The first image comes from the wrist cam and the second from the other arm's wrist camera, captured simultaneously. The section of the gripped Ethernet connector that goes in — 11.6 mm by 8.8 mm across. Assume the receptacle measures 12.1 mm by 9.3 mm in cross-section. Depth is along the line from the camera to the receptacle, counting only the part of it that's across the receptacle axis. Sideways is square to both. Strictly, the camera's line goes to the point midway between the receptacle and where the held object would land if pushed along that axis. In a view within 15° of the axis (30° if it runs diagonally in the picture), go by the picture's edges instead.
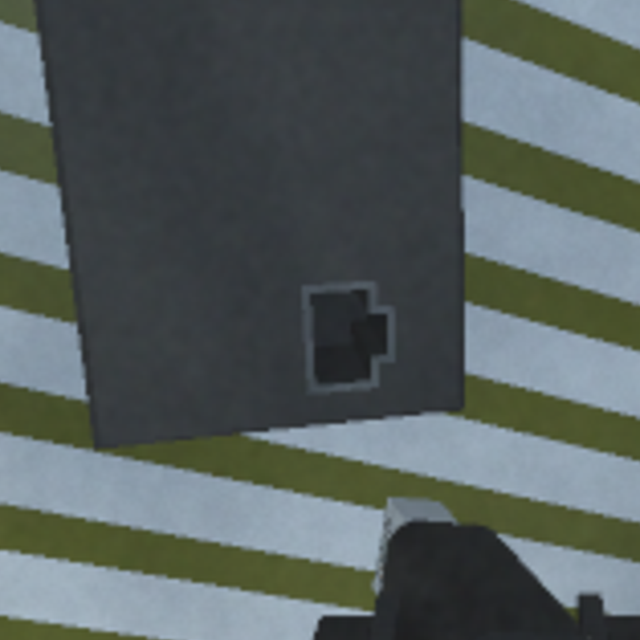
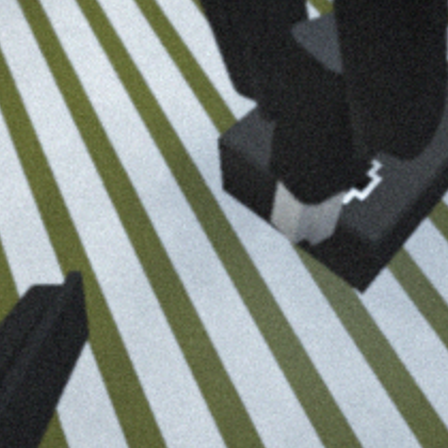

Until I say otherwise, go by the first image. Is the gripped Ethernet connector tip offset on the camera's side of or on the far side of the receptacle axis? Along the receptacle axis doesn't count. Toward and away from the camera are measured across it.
Far side
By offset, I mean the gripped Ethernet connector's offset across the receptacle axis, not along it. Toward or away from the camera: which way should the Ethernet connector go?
Toward the camera
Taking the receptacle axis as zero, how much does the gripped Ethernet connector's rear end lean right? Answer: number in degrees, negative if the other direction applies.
4
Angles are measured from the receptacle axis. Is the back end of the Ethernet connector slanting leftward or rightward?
It slants rightward.
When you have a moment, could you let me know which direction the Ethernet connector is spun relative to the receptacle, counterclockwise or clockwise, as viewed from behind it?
Clockwise
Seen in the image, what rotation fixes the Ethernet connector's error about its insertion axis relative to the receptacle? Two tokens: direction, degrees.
anticlockwise 13
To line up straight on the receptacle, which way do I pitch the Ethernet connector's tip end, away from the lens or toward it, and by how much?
Toward the lens, 7°
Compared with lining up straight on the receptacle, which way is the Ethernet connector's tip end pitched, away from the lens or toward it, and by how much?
Away from the lens, 7°
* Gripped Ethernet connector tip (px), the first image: (406, 543)
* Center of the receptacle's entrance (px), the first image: (341, 337)
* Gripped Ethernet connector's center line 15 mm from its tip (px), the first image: (436, 589)
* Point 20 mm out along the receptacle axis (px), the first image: (370, 394)
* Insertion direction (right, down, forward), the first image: [-0.28, -0.34, 0.90]
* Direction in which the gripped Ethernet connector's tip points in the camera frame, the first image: [-0.29, -0.20, 0.94]
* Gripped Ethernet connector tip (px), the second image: (304, 220)
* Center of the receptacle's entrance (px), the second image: (347, 173)
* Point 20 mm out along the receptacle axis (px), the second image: (357, 116)
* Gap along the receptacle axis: 12.8 mm
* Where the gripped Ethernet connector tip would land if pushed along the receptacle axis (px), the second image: (302, 252)
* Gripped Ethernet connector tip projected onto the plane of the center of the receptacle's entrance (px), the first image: (386, 498)
